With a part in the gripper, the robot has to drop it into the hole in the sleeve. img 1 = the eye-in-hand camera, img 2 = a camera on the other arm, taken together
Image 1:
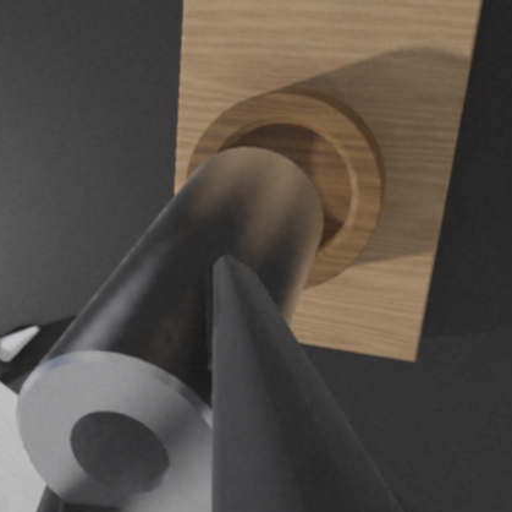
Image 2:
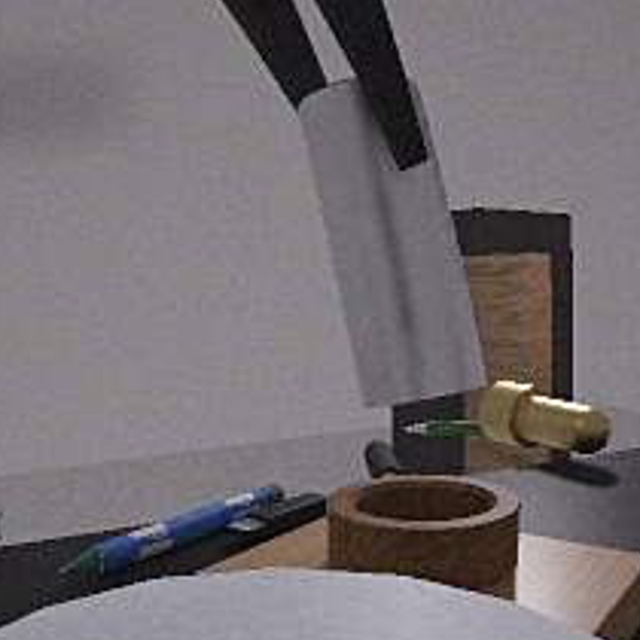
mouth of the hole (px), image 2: (423, 498)
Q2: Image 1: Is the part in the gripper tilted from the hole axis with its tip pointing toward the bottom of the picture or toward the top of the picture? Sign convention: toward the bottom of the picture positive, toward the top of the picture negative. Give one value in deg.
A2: -12
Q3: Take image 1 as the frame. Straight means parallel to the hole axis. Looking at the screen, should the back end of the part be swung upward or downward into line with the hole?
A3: upward
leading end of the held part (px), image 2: (425, 395)
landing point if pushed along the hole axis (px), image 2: (425, 497)
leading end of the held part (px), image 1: (250, 217)
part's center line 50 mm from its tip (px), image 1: (196, 315)
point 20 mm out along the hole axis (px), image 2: (423, 433)
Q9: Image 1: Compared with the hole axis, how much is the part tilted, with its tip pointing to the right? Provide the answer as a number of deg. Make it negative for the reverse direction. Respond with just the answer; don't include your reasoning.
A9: 0
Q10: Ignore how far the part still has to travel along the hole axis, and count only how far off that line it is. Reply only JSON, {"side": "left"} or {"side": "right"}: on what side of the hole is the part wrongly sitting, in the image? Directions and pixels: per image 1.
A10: {"side": "left"}
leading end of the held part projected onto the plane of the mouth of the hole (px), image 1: (273, 196)
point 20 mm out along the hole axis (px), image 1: (265, 209)
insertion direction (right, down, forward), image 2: [0.05, 0.96, 0.26]
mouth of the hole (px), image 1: (279, 196)
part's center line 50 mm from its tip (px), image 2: (390, 231)
